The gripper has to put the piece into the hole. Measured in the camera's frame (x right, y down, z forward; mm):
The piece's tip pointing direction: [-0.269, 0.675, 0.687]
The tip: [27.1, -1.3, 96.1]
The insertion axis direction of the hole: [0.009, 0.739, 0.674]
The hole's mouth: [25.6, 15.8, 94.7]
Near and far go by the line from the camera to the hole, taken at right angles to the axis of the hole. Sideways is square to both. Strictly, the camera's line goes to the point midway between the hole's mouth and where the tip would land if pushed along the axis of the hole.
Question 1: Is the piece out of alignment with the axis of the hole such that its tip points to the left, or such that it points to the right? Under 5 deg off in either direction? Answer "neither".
Left
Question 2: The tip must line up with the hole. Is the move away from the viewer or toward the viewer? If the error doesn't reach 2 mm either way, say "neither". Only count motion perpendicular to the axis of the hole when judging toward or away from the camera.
Toward
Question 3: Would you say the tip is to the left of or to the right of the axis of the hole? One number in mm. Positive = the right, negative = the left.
-3.1
